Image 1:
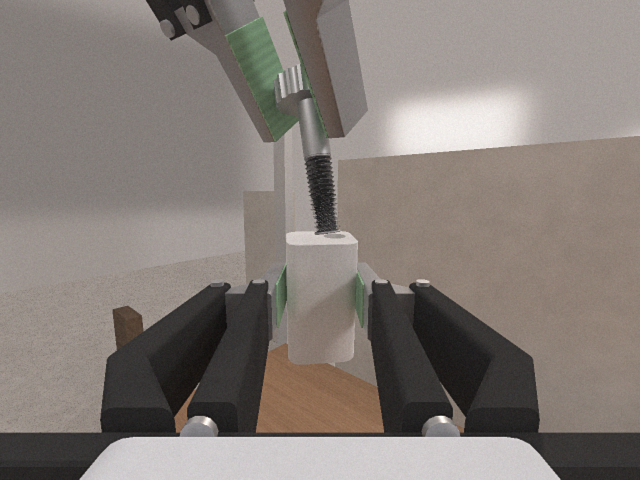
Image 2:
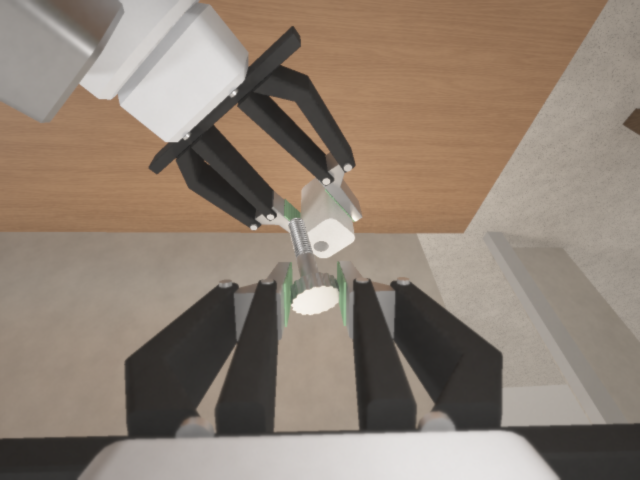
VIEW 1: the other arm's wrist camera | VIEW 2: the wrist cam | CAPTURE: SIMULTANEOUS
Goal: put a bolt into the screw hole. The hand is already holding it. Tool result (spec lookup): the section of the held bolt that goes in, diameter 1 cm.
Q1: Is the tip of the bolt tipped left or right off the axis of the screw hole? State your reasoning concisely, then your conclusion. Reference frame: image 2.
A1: Tip at [296, 223]
50 mm back along its center line: [315, 295]
If it were straight, that would be at [292, 294]
The difference has a component of 22.9 px right
At about 2.13 px/mm, that's 22.9 / 2.13 = 10.8 mm
Its back end leans asin(10.8 / 50) = 12° that way, so its tip points left
Final answer: left

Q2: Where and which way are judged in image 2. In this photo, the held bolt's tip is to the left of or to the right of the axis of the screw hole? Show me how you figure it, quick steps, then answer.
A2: Tip at [296, 223], screw hole at [321, 246]
Gap along the axis ≈ 8.0 mm
Pushed straight in, it lands at [296, 214]
Its miss has a component of 24.8 px left
Scale that way ≈ 1.57 px/mm
Offset = 24.8 / 1.57 = 15.8 mm
Final answer: left

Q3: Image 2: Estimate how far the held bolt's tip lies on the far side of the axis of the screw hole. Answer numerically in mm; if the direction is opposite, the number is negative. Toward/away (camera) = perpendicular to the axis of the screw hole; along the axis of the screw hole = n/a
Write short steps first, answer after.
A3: Image 2: tip at [296, 223], screw hole at [321, 246]
Image 1: tip at [327, 233], screw hole at [334, 236]
Let g be the gap along the axis, d the offset away from image 2's camera, and s the offset to the right in image 2
s ≈ -15.8 mm
In image 2 it looks -13.9 mm out along the axis: 0.71 g + 0.7 d + 0.04 s = -13.9
In image 1 it looks 1.0 mm out along the axis: 0.98 g + 0.18 d + 0.12 s = 1.0
Solving: g = 7.9 mm, d = -27.0 mm
Final answer: -27.0

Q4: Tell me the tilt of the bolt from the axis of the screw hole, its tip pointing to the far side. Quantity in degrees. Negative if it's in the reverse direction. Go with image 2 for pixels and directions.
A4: -3
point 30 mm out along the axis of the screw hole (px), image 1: [335, 170]
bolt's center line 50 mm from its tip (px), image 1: [308, 91]
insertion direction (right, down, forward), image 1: [-0.01, 0.97, 0.23]
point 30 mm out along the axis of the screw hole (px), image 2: [322, 282]
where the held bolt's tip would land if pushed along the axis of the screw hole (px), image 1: [327, 254]

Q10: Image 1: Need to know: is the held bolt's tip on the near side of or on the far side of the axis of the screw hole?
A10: near side

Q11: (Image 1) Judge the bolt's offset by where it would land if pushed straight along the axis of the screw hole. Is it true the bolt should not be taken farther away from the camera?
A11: No
